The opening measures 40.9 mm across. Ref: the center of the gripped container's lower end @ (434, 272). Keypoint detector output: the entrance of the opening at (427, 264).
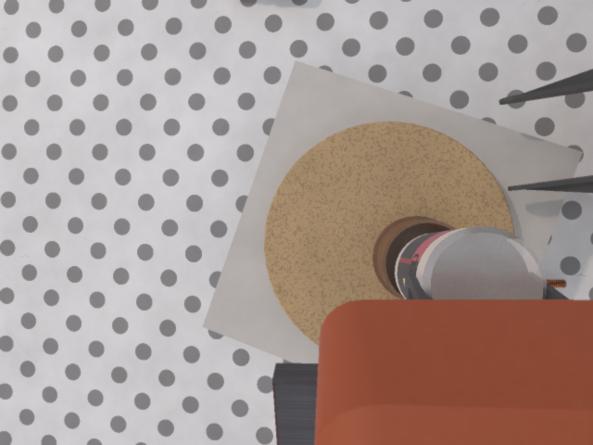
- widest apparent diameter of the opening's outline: 85 px
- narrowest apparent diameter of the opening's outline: 81 px
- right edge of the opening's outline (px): (470, 264)
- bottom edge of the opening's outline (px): (427, 305)
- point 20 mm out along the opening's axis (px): (438, 269)
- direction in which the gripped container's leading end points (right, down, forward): [0.11, 0.06, 0.99]
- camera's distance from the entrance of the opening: 19.9 cm
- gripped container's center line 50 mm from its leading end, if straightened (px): (476, 294)
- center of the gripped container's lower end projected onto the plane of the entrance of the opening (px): (424, 267)
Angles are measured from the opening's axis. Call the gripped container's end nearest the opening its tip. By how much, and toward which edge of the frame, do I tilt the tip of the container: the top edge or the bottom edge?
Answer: 4.0° toward the top edge
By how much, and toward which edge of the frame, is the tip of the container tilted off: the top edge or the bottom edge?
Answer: 4.0° toward the bottom edge
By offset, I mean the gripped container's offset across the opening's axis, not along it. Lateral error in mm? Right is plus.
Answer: -1.3 mm
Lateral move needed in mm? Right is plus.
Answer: 1.3 mm
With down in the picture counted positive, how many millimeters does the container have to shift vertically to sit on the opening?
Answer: -1.8 mm
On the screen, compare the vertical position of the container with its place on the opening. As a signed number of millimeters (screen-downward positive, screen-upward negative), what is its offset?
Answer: +1.8 mm
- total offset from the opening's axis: 2.3 mm
